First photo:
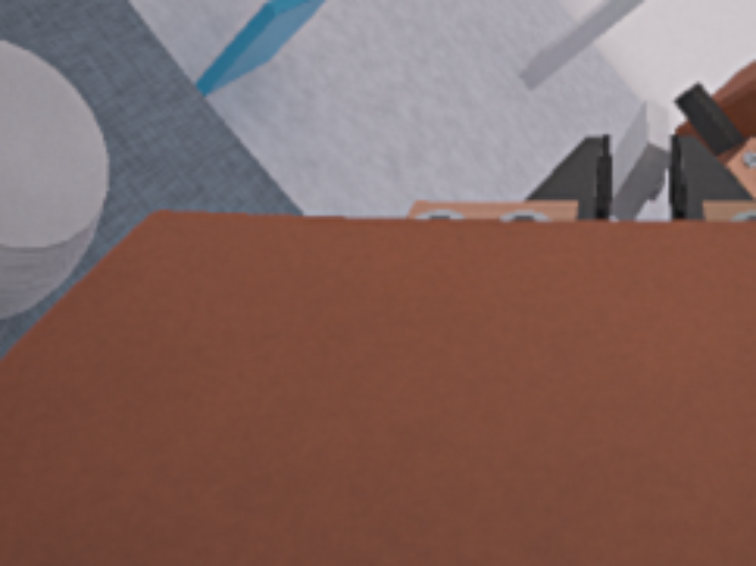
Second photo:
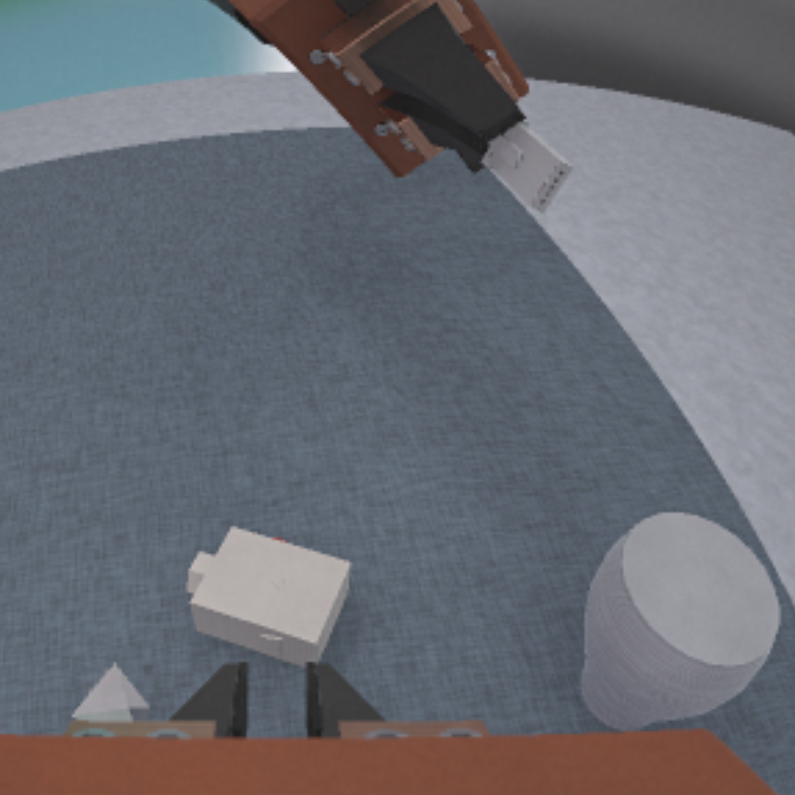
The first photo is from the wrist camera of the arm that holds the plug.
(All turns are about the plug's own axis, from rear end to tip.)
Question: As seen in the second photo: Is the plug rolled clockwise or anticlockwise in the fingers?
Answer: Anticlockwise

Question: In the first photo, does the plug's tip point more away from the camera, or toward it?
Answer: Away

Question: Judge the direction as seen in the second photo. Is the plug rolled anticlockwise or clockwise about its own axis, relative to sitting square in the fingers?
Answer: Anticlockwise
